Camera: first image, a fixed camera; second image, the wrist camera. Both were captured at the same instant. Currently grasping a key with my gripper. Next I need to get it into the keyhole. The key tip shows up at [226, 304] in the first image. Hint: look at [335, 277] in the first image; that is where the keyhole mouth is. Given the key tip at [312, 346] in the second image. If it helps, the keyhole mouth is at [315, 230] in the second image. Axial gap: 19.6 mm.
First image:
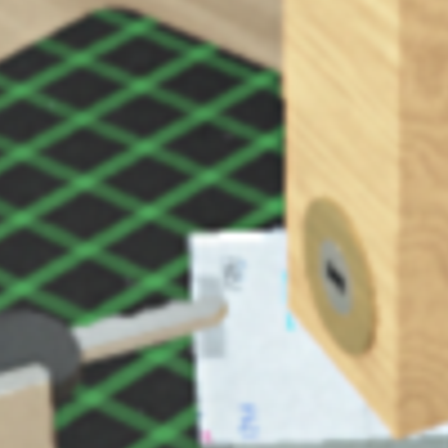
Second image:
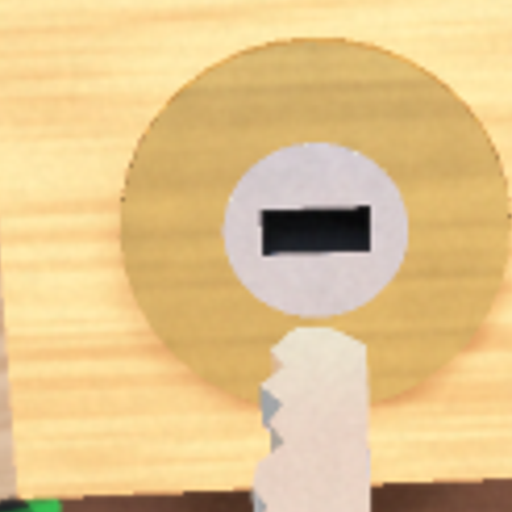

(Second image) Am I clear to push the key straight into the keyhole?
Yes. It's lined up and straight, so guide it straight in.
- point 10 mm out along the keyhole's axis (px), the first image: [280, 292]
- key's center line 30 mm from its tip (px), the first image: [51, 351]
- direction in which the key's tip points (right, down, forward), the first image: [0.88, -0.20, 0.44]
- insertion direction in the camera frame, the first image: [0.88, -0.20, 0.44]
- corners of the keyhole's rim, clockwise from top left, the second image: [260, 210], [369, 205], [371, 250], [262, 255]
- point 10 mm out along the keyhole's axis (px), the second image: [314, 289]
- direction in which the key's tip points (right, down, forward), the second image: [-0.04, -0.25, 0.97]
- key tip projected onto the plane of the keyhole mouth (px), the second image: [315, 225]
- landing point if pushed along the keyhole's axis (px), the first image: [335, 275]
